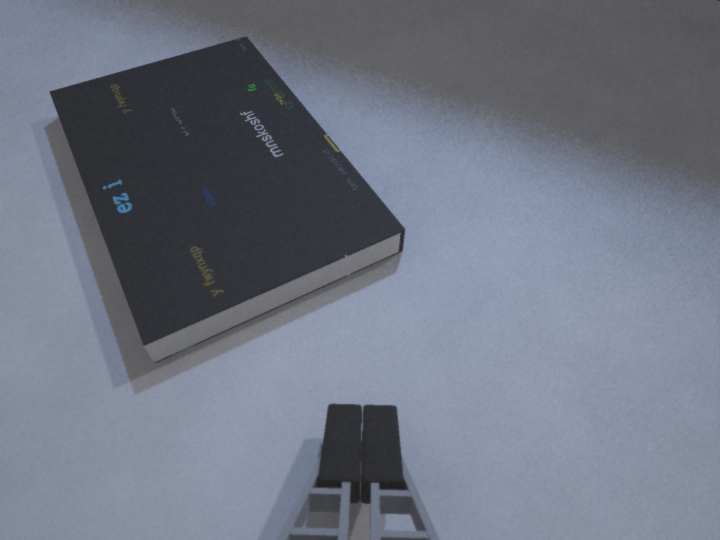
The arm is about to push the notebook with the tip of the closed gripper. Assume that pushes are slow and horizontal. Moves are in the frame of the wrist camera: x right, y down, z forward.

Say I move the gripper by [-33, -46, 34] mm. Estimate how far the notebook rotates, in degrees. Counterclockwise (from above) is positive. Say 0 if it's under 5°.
0

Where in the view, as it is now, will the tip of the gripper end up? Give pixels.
[268, 260]

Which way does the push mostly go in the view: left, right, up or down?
up
